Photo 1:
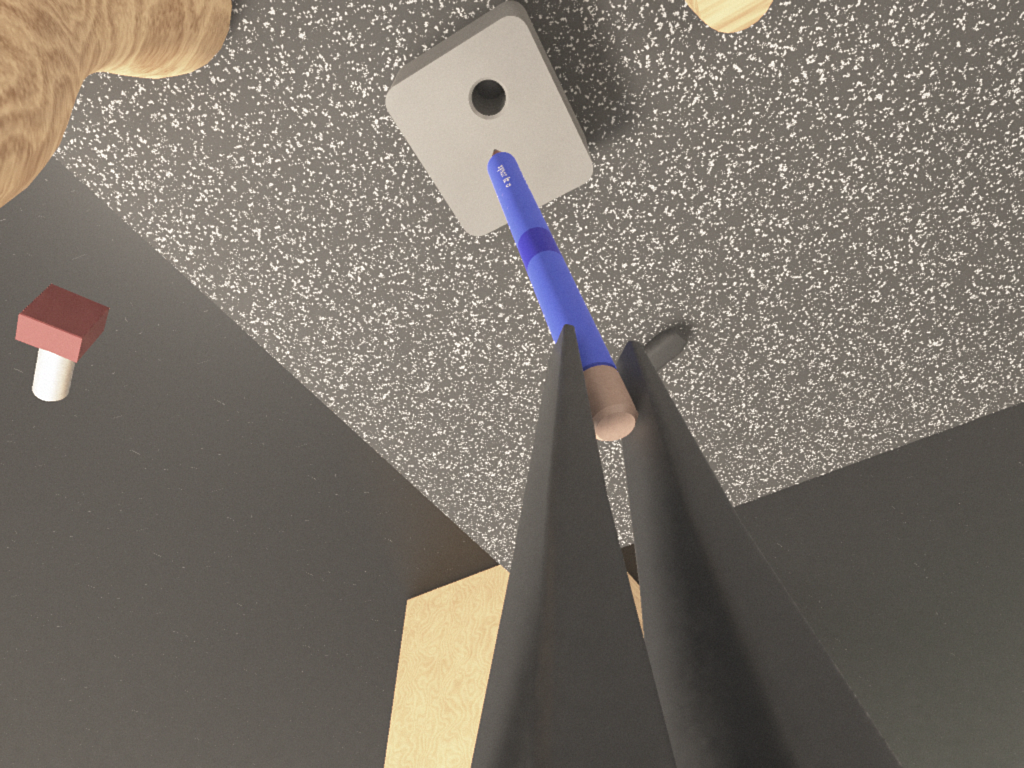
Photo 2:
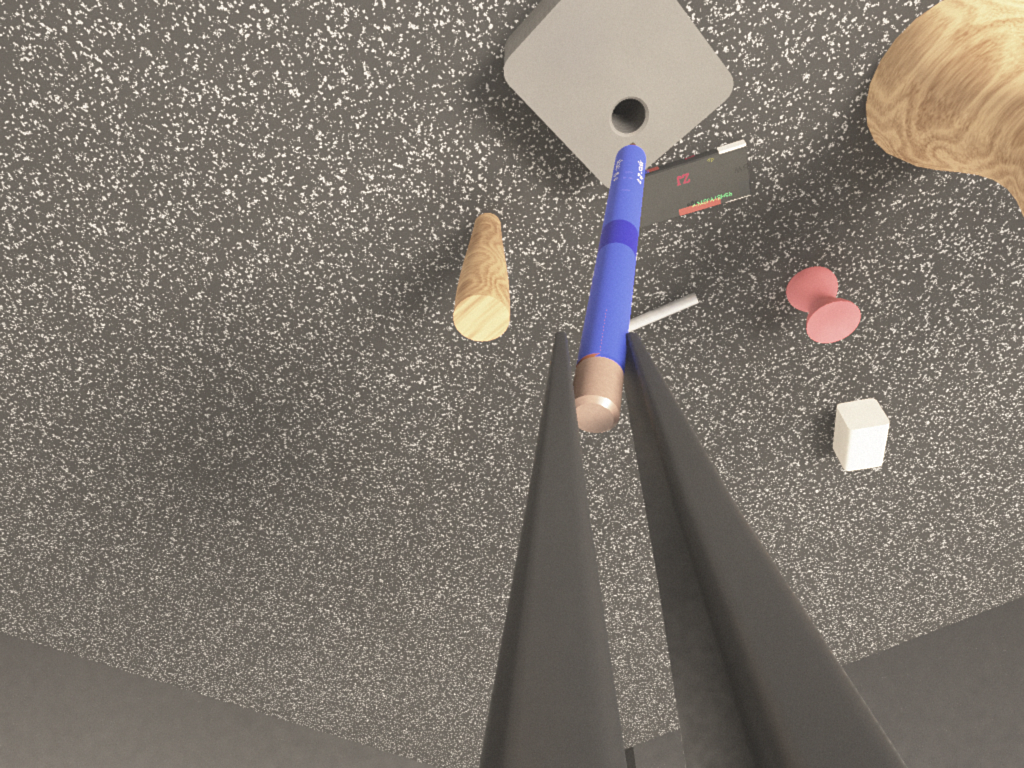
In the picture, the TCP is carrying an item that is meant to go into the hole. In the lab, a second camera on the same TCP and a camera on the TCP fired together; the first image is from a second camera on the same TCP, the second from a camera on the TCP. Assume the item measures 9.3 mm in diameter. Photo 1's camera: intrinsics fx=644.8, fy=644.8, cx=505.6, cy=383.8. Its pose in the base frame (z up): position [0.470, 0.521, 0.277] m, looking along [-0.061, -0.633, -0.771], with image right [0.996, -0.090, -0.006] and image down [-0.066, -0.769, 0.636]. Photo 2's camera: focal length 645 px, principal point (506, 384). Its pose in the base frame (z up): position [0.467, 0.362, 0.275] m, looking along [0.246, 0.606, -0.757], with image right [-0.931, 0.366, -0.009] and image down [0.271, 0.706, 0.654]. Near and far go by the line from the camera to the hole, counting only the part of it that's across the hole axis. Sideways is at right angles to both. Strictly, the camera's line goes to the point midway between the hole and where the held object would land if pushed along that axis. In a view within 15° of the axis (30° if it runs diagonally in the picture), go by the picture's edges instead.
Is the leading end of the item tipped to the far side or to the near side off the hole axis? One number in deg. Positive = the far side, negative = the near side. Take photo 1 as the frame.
-1

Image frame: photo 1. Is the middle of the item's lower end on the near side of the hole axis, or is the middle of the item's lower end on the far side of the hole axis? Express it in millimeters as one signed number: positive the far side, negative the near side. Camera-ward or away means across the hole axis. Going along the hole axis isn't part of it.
5

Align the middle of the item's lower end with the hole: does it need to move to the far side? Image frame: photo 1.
no

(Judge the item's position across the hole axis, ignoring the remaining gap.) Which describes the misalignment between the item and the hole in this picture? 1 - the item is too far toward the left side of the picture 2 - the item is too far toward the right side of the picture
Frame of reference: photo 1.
2

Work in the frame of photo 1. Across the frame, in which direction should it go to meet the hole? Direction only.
left

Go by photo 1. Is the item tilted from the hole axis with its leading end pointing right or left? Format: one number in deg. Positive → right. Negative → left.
-11

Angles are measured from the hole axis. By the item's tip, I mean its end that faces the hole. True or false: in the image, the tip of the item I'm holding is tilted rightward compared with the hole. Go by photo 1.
False
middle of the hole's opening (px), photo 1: (488, 98)
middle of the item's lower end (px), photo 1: (495, 150)
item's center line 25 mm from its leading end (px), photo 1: (509, 183)
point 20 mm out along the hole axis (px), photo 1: (487, 116)
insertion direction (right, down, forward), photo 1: [0.01, -0.64, 0.77]
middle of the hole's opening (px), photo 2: (628, 117)
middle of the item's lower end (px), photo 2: (632, 143)
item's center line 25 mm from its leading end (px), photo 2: (628, 176)
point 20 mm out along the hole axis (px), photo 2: (636, 136)
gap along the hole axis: 38 mm
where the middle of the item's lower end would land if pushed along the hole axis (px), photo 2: (618, 105)
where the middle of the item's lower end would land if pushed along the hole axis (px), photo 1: (496, 113)

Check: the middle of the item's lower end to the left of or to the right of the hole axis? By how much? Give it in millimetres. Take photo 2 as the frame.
2 mm left

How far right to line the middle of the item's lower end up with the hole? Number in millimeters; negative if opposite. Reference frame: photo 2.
2
